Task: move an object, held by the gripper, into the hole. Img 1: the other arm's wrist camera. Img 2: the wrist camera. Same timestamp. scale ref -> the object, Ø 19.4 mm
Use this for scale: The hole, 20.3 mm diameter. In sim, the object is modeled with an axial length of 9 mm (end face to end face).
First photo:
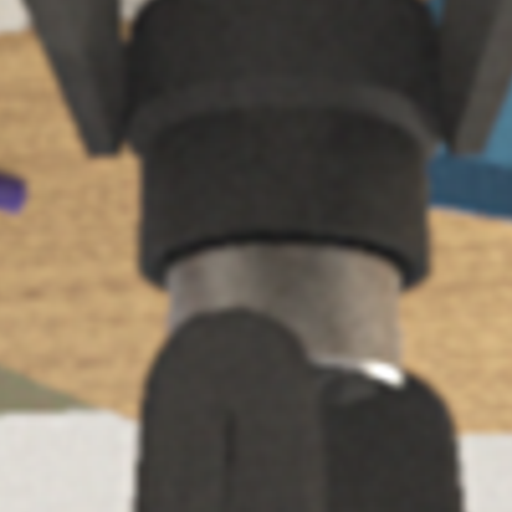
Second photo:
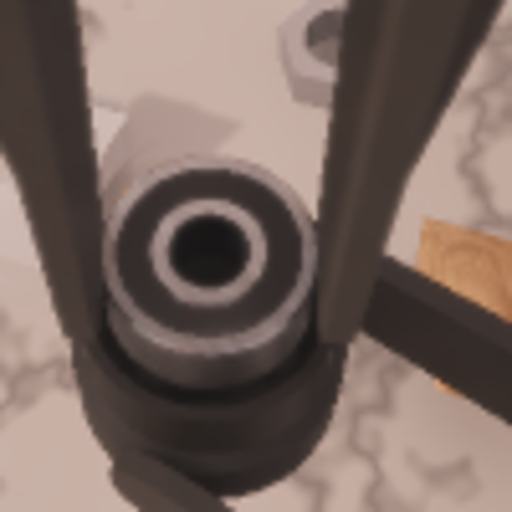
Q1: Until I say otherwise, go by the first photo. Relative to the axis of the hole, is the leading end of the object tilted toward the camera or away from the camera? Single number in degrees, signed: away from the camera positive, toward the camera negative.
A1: 0
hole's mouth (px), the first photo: (282, 272)
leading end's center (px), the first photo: (282, 280)
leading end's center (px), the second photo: (208, 291)
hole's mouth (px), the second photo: (208, 294)
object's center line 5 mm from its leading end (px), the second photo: (208, 269)
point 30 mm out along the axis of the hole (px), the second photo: (209, 139)
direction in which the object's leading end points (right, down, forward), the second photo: [0.08, 0.38, 0.92]
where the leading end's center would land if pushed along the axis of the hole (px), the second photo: (208, 294)
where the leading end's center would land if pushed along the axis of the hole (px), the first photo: (282, 272)
